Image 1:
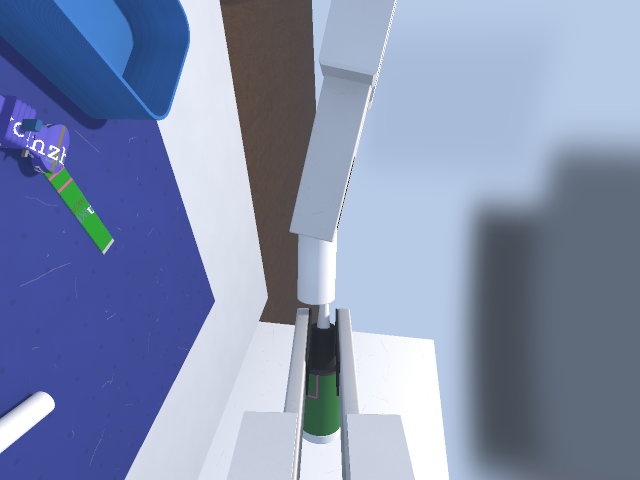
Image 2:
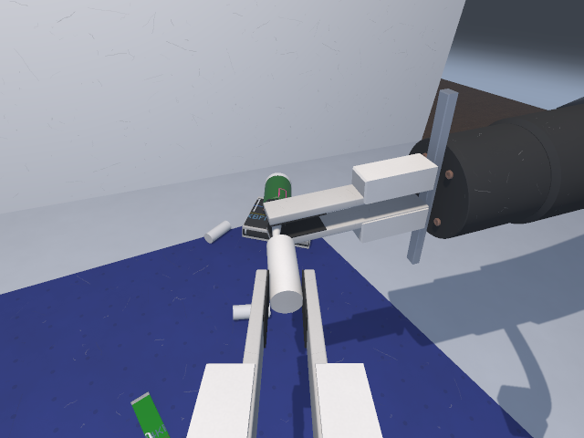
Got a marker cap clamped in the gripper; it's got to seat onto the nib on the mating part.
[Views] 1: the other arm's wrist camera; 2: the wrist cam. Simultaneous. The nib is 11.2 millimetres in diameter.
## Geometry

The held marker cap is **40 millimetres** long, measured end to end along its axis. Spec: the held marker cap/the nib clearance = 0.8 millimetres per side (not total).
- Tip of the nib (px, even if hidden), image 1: (324, 300)
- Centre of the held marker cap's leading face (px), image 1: (316, 298)
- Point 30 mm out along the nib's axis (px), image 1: (327, 228)
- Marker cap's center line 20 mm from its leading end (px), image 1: (317, 250)
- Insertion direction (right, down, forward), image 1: [-0.03, 0.99, 0.13]
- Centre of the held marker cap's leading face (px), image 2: (280, 245)
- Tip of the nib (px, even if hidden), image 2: (276, 238)
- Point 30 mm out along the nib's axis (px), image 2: (274, 279)
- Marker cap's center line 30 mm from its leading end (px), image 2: (285, 286)
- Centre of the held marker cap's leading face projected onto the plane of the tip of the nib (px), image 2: (280, 243)
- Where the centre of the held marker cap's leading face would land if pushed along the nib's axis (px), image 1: (315, 301)
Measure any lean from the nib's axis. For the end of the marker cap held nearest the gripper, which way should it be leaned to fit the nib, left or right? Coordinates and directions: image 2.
left
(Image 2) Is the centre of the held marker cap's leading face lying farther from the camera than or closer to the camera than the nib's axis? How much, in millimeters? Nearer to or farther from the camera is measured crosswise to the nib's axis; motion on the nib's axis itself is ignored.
Farther, 3.2 mm
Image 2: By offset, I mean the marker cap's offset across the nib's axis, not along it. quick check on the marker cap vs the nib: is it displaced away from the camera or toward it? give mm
away from the camera, 3.2 mm
